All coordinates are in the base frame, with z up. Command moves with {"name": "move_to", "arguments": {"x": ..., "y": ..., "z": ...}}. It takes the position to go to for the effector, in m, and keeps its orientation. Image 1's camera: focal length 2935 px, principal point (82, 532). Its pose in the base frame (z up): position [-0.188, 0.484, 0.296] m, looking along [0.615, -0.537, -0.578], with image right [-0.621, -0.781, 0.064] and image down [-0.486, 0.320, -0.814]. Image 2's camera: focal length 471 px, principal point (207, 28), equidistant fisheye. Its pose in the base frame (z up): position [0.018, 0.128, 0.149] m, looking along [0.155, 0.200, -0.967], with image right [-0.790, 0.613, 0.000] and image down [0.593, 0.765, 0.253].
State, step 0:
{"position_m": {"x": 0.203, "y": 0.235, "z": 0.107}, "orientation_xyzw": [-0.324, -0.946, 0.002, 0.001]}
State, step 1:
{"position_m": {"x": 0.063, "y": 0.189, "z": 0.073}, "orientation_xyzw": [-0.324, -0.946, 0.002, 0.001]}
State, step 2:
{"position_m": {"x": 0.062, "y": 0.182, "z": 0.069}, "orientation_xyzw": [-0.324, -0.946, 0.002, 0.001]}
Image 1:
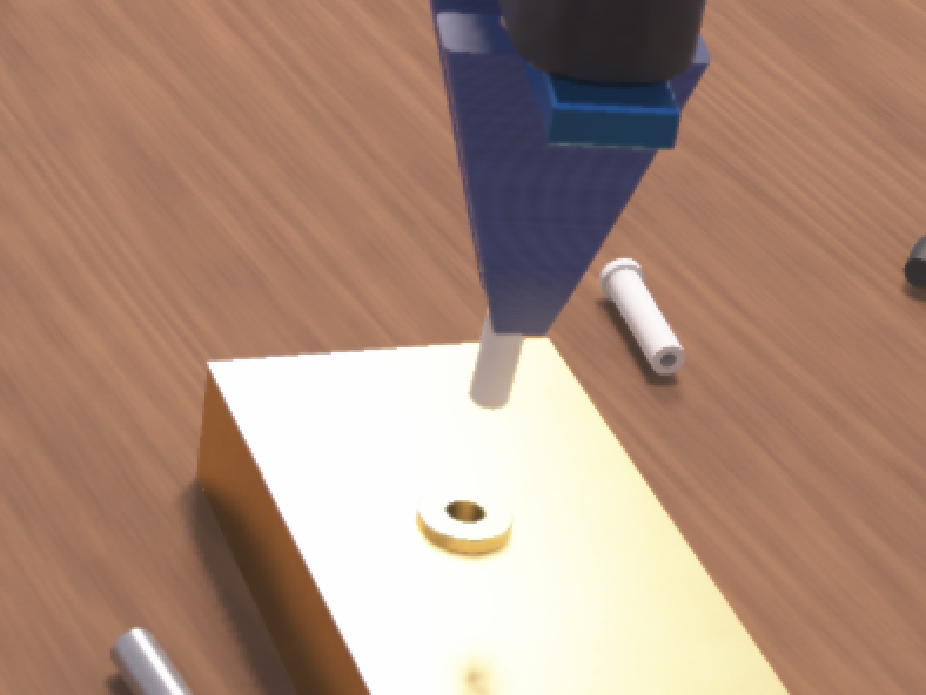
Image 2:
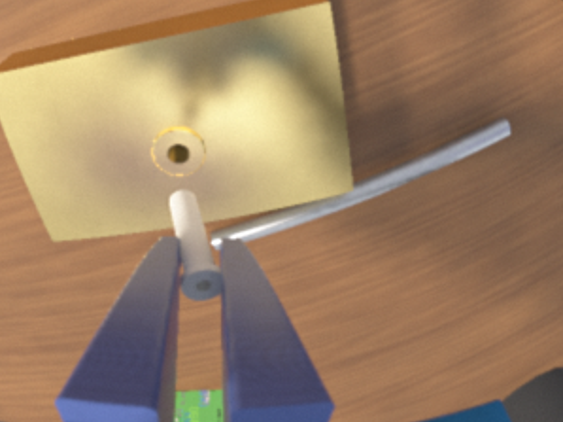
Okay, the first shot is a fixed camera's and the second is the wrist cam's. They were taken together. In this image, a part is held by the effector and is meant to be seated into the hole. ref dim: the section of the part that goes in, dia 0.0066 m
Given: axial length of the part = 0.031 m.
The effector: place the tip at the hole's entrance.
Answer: {"name": "move_to", "arguments": {"x": 0.064, "y": 0.181, "z": 0.045}}
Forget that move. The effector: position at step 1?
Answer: {"x": 0.063, "y": 0.189, "z": 0.073}
